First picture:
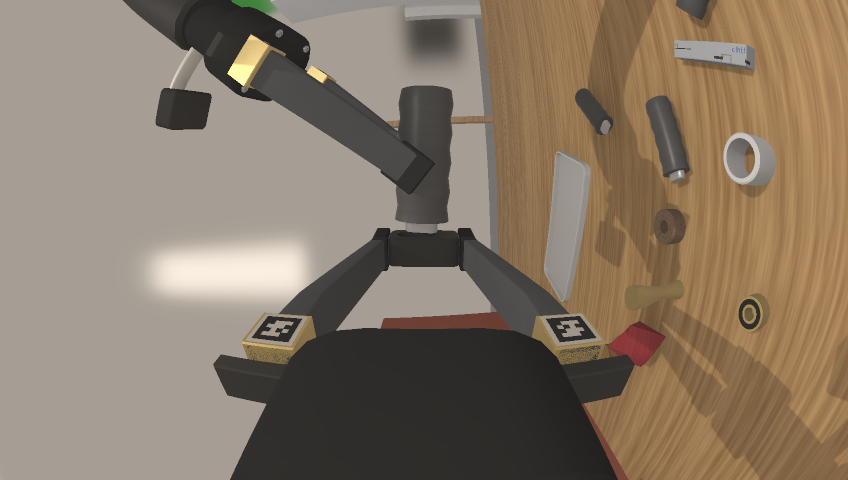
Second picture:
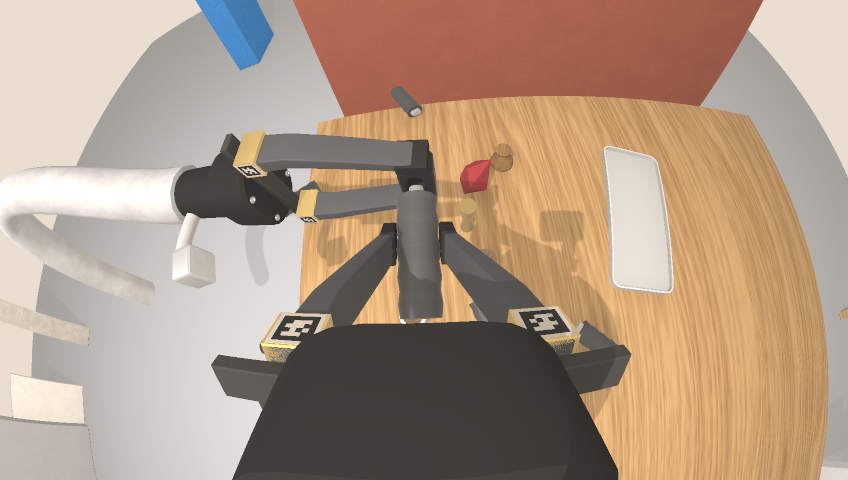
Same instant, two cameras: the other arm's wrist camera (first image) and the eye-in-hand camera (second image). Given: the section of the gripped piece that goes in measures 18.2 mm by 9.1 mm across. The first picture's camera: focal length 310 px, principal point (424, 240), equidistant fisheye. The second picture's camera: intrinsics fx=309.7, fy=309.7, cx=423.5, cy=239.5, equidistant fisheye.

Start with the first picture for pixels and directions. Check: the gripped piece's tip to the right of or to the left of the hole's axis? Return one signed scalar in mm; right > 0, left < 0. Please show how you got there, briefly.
Tip at (421, 231), hole at (415, 234)
Gap along the axis ≈ 1.9 mm
Pushed straight in, it lands at (421, 234)
Its miss has a component of 5.4 px right
Scale that way ≈ 1.76 px/mm
Offset = 5.4 / 1.76 = 3.1 mm
=> 3.1

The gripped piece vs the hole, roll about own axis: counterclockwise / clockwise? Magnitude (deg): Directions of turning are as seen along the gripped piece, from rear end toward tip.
6° clockwise

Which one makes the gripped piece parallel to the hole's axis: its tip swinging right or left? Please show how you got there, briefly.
Tip at (421, 231)
50 mm back along its center line: (424, 141)
If it were straight, that would be at (421, 141)
The difference has a component of 3.2 px right
At about 1.84 px/mm, that's 3.2 / 1.84 = 1.7 mm
Its rear end leans asin(1.7 / 50) = 2° that way, so its tip points left
=> right

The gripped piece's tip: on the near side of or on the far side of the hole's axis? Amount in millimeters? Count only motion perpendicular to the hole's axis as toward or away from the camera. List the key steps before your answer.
The first picture: tip at (421, 231), hole at (415, 234)
The second picture: tip at (416, 190), hole at (415, 185)
Let g be the gap along the axis, d the offset away from the first picture's camera, and s the offset to the right in the first picture
s ≈ 3.1 mm
In the first picture it looks 1.8 mm out along the axis: 0.97 g + 0.23 d = 1.8
In the second picture it looks 0.3 mm across the axis (right is positive): 0.99 d + 0.16 s = 0.3
Solving: g = 1.9 mm, d = -0.2 mm
=> 0.2 mm to the near side
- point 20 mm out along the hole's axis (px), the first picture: (415, 199)
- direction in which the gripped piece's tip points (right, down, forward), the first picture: [-0.04, 0.97, 0.24]
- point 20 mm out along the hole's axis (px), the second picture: (416, 215)
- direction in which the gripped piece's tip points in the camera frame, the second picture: [-0.04, -0.96, 0.28]
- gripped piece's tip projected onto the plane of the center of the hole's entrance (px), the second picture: (416, 188)
